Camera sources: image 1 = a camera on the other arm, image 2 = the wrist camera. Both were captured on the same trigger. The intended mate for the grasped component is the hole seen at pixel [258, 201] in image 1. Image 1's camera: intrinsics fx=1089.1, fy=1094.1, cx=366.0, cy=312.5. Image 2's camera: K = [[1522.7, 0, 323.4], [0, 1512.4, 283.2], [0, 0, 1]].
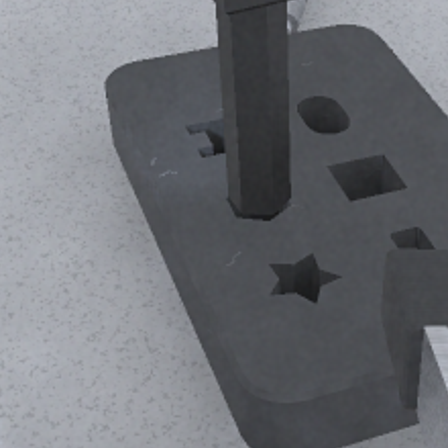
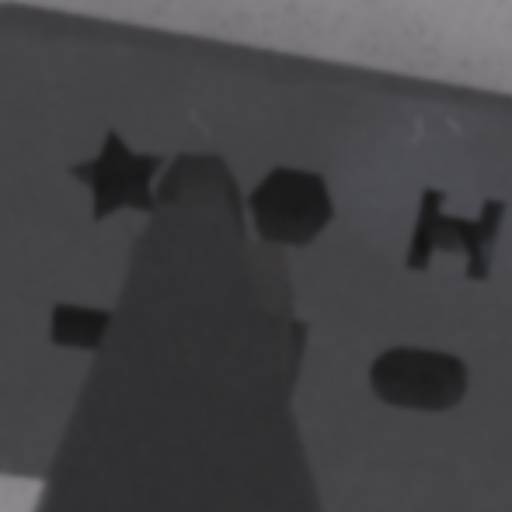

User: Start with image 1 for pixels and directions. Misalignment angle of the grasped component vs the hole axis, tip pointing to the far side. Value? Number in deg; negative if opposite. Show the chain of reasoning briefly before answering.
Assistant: If it were straight, the grasped component would be seen about 53° from end-on
It's seen about 53° from end-on
Its rear end leans 53 - 53 = 0°
Answer: 0
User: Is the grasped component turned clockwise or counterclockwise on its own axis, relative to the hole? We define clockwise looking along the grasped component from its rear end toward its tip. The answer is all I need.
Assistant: Counterclockwise
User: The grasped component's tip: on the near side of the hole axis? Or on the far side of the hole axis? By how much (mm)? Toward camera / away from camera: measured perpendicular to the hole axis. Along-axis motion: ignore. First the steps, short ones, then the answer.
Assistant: Image 1: tip at (259, 197), hole at (258, 201)
Image 2: tip at (198, 189), hole at (290, 207)
Let g be the gap along the axis, d the offset away from image 1's camera, and s the offset to the right in image 1
s ≈ 0.2 mm
In image 1 it looks 0.7 mm out along the axis: 0.79 g + 0.61 d = 0.7
In image 2 it looks -10.6 mm across the axis (right is positive): 0.76 d - 0.65 s = -10.6
Solving: g = 11.5 mm, d = -13.8 mm
Answer: Near side, 13.8 mm
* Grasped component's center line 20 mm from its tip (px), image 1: (255, 94)
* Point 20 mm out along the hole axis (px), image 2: (302, 259)
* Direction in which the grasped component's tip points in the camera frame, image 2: [-0.09, -0.36, 0.93]
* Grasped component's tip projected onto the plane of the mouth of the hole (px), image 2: (196, 162)
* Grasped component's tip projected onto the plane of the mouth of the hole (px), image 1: (262, 249)
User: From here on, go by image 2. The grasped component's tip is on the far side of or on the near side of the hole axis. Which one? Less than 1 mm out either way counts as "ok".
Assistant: Near side
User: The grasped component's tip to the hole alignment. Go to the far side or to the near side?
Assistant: Far side
